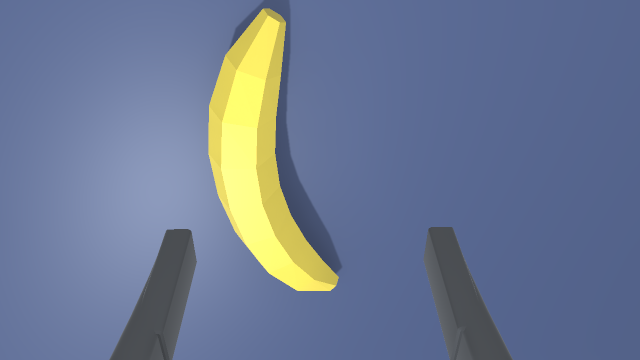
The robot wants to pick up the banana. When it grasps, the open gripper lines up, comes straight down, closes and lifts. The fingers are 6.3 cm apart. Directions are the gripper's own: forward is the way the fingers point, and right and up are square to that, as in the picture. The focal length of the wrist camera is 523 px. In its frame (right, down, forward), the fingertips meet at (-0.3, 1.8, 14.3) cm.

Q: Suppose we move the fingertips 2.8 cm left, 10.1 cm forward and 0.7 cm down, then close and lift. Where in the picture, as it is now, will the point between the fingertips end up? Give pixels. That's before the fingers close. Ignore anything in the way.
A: (245, 104)

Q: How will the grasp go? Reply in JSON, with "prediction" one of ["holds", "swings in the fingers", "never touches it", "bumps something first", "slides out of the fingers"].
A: {"prediction": "holds"}
